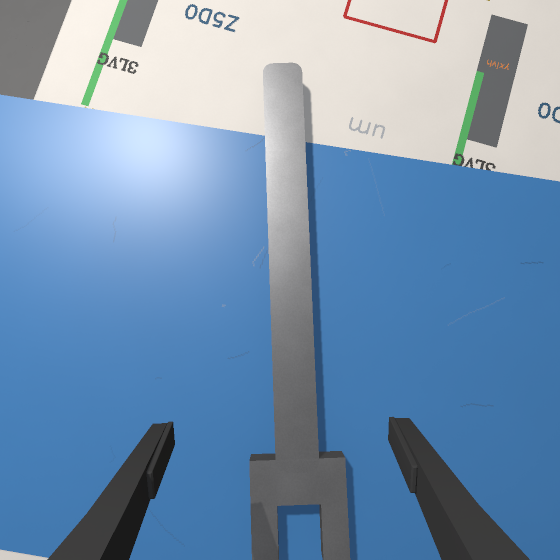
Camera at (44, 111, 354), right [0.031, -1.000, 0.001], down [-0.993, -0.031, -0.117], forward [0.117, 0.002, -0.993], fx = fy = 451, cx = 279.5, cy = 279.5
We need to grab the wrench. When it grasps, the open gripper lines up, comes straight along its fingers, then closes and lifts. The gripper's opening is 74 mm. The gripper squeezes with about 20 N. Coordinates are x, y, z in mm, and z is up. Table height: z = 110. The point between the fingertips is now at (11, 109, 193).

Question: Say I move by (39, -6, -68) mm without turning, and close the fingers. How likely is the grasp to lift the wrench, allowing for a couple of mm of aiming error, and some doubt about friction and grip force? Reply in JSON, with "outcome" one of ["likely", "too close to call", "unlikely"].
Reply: {"outcome": "too close to call"}
